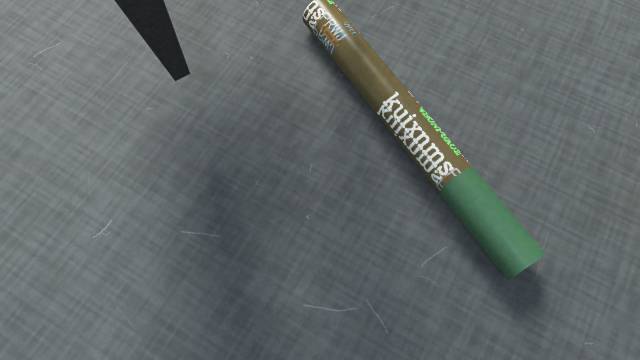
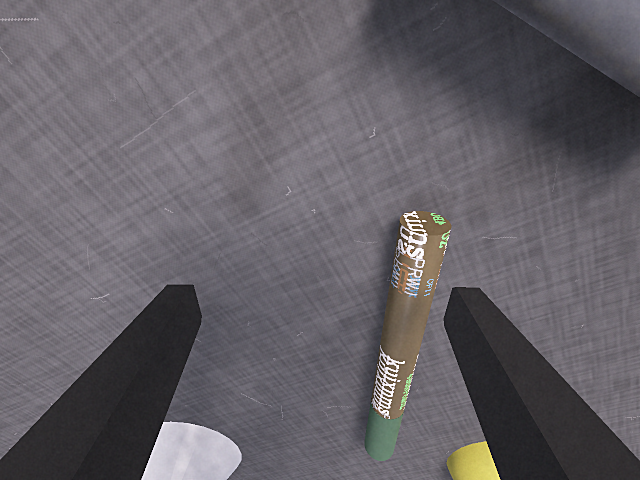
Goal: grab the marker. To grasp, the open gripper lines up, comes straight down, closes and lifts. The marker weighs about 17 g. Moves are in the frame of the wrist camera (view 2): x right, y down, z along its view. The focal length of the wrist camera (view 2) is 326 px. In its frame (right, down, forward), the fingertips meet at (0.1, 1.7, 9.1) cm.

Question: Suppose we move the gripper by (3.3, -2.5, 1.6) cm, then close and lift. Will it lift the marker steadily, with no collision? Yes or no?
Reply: Yes

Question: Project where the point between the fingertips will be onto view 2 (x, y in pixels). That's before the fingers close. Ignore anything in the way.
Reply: (421, 217)

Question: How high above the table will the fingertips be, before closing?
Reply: 0.4 cm

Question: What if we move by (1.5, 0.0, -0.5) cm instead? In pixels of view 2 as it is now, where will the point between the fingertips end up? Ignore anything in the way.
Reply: (377, 305)

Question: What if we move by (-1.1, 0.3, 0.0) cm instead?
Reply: (282, 313)
